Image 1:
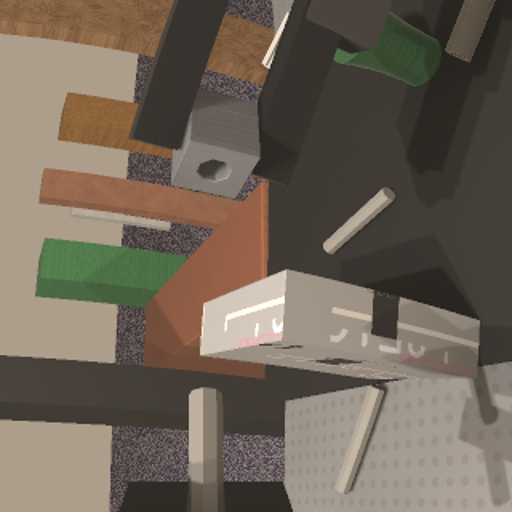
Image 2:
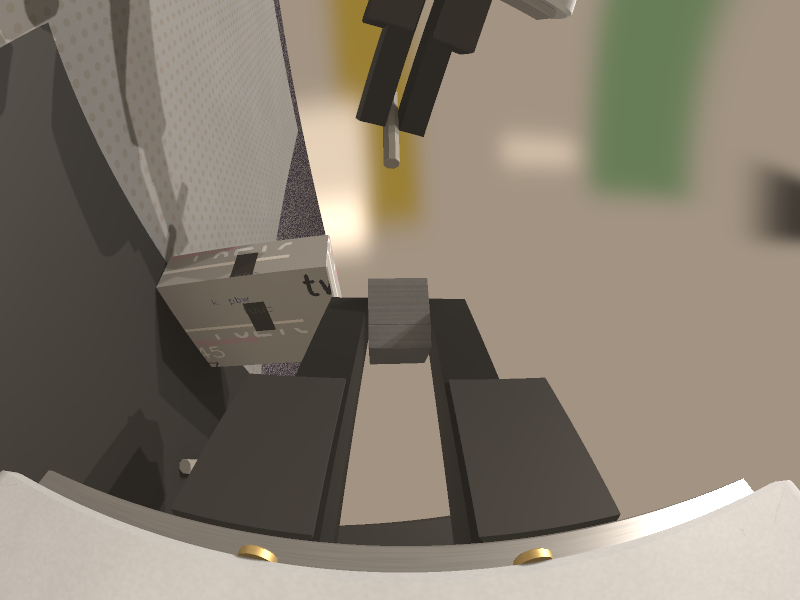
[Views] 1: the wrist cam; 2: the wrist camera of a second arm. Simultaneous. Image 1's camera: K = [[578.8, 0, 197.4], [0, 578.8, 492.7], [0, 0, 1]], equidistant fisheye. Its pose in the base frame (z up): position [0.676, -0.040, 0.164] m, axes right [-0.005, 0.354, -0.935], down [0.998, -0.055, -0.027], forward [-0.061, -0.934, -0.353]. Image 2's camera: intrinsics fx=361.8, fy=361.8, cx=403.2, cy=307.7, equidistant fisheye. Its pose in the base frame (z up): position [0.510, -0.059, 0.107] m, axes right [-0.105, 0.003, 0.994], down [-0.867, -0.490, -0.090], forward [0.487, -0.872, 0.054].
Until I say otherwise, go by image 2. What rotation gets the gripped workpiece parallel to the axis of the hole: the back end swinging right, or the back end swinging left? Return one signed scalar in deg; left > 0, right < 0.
+1
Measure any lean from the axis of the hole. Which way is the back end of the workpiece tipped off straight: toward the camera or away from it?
The back end is tipped toward the camera.
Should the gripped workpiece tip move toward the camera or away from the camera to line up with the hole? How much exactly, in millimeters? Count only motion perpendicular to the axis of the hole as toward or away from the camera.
3.3 mm toward
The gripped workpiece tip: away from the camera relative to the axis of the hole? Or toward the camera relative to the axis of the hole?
Away
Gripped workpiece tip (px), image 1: (205, 393)
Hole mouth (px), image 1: (214, 171)
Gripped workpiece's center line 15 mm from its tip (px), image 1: (205, 454)
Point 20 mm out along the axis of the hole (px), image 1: (213, 225)
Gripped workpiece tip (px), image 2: (391, 164)
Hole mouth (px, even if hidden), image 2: (396, 291)
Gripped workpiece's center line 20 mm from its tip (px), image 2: (390, 134)
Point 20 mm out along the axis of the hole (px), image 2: (394, 243)
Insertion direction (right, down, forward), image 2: [0.04, 0.92, -0.39]
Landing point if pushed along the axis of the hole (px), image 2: (396, 294)
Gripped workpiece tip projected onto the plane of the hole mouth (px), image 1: (209, 177)
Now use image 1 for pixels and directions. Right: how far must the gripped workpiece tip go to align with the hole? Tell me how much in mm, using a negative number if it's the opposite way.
+1.3
